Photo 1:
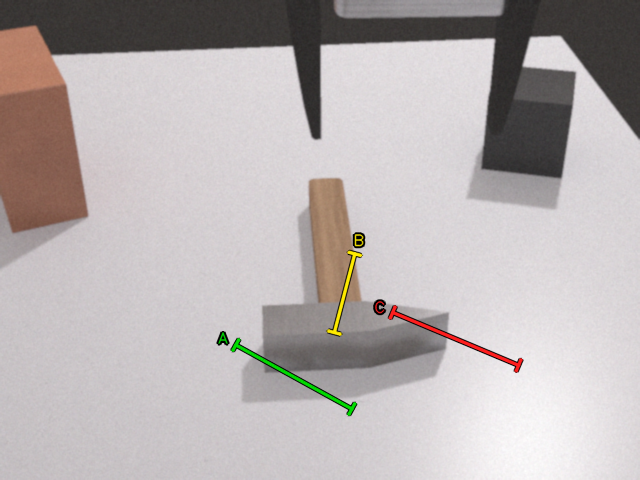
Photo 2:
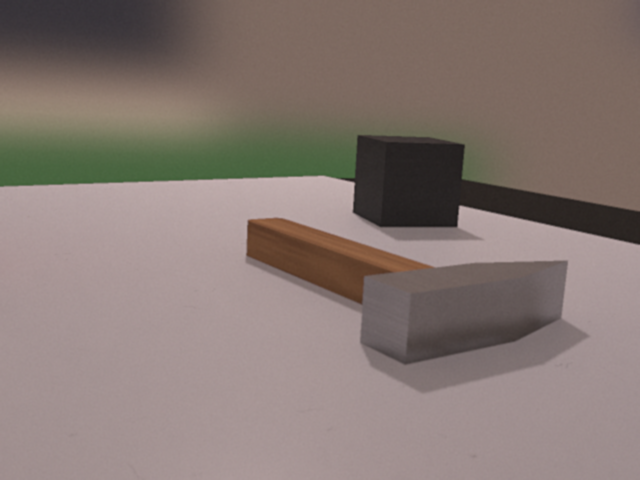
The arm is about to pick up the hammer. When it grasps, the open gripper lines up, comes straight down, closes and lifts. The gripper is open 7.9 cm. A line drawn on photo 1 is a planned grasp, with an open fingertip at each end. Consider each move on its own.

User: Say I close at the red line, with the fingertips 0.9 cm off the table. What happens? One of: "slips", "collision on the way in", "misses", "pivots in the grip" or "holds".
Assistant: slips

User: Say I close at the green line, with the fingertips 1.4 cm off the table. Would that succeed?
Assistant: No
